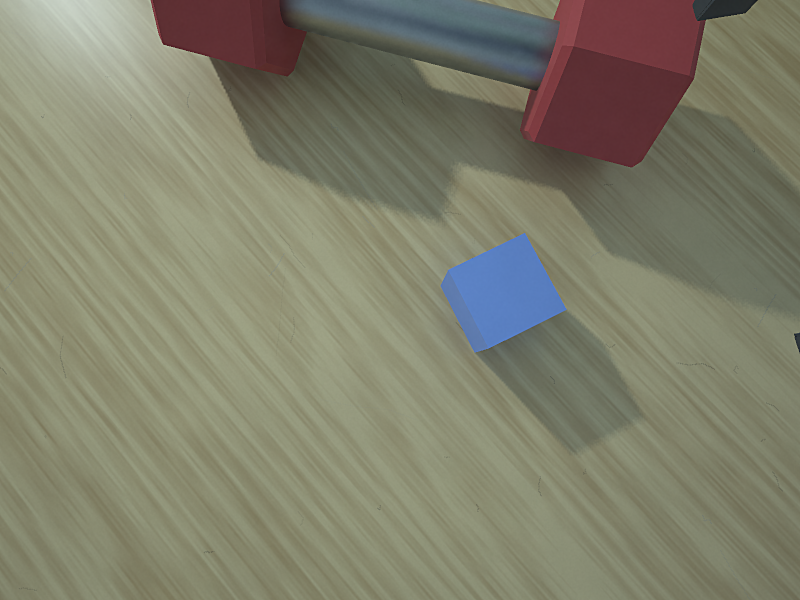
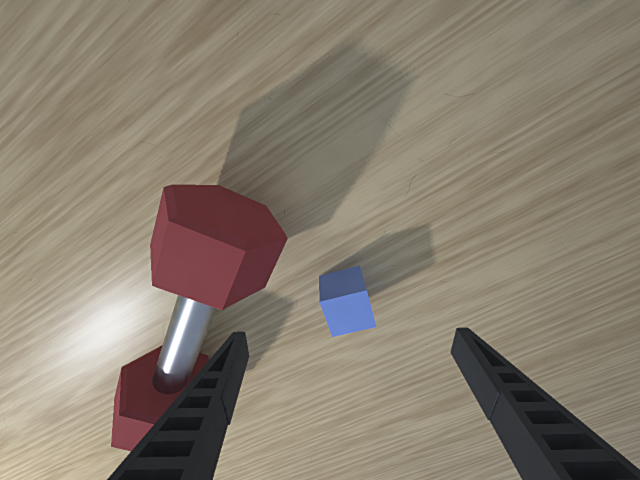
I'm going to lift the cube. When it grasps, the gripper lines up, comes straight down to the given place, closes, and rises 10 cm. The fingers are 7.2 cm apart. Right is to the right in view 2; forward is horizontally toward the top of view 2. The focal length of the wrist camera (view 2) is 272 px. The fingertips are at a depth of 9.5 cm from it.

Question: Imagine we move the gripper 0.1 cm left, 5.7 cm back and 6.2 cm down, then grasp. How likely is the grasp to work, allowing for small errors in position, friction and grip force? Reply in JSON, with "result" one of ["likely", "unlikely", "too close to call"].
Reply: {"result": "unlikely"}

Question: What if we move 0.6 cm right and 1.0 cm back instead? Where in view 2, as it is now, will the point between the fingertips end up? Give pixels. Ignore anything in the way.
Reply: (366, 362)

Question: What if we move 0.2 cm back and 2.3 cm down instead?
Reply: (344, 304)
